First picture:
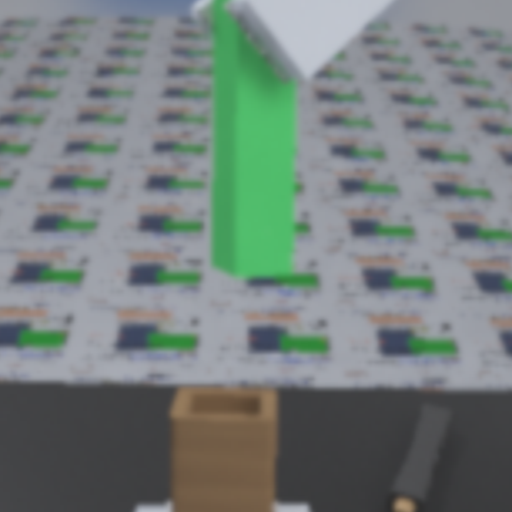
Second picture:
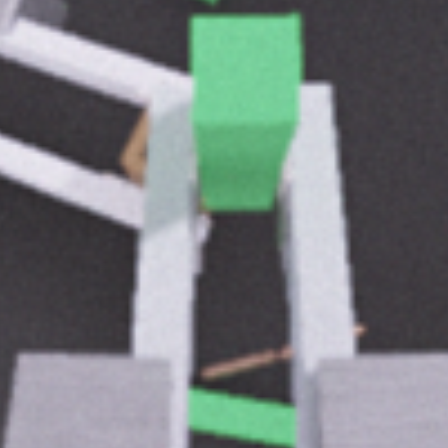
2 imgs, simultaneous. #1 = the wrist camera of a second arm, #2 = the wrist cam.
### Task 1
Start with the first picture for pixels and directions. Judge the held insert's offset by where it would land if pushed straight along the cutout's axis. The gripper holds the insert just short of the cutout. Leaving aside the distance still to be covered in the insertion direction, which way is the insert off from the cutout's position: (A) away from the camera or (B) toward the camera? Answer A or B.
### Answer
A
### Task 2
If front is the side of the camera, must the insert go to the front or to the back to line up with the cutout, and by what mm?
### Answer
To the front, 12.0 mm.
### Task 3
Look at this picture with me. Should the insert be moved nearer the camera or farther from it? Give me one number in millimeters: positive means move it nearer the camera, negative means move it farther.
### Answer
+12.0 mm
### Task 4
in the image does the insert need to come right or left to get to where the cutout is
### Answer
left
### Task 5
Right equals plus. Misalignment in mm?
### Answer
4.1 mm
